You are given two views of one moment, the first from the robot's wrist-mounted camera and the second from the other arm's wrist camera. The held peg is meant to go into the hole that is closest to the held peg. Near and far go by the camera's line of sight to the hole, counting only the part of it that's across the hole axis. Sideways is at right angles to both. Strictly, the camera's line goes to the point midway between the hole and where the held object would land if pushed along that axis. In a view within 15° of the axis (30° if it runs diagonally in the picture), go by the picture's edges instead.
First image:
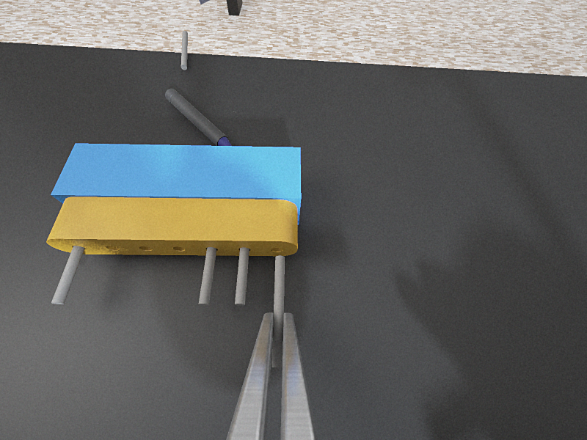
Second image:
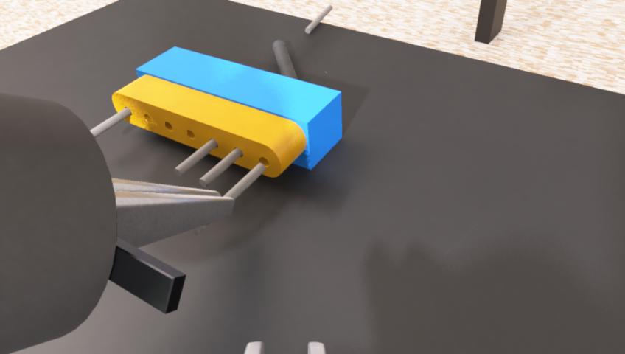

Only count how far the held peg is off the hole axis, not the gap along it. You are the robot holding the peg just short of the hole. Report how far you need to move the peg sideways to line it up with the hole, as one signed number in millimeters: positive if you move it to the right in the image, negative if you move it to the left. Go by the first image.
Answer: -2 mm

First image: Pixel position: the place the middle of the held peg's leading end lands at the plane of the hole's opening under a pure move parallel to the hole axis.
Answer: [280, 249]

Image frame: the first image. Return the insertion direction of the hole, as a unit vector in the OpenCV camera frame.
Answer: [0.00, -0.89, 0.46]

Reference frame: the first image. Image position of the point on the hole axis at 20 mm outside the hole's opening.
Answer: [276, 282]

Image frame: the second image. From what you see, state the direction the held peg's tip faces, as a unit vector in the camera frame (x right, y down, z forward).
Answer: [0.53, -0.57, 0.62]

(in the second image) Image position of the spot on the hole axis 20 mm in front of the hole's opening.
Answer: [243, 181]

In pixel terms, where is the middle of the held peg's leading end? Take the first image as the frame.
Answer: [280, 257]

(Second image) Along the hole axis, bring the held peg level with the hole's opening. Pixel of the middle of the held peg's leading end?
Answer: [266, 162]

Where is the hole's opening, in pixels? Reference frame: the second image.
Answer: [264, 162]

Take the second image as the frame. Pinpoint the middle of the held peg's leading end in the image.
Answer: [261, 167]

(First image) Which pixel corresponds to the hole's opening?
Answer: [277, 250]
